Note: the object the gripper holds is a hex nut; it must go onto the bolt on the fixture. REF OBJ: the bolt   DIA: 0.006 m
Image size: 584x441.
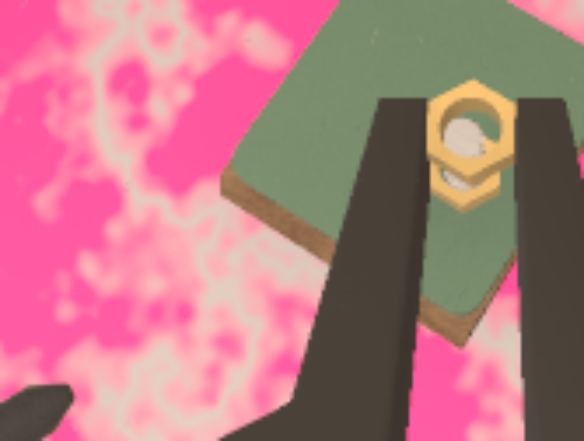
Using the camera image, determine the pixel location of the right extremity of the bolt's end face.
[483, 136]

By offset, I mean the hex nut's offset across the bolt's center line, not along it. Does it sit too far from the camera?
No.

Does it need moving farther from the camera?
Yes.

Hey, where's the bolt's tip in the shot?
[460, 139]

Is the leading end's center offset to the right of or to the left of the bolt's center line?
Right

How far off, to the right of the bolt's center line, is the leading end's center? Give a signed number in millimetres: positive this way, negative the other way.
1.6

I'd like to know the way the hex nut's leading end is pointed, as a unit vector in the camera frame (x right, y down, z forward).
[0.05, 0.29, 0.96]

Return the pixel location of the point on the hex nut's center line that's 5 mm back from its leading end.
[470, 127]

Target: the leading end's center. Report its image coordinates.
[473, 139]

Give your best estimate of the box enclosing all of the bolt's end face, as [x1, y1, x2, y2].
[436, 117, 483, 162]

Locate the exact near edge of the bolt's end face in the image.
[463, 162]

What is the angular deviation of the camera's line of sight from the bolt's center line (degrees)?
15.6°

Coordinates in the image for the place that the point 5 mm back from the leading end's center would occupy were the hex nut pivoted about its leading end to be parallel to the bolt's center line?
[472, 127]
